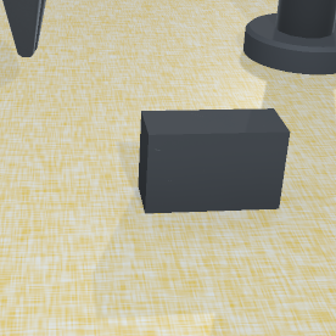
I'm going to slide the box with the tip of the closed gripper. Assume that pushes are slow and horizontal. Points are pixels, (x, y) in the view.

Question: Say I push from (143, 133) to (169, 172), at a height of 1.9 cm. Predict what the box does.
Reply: It slides, and turns counterclockwise by about 40° (seen from above).
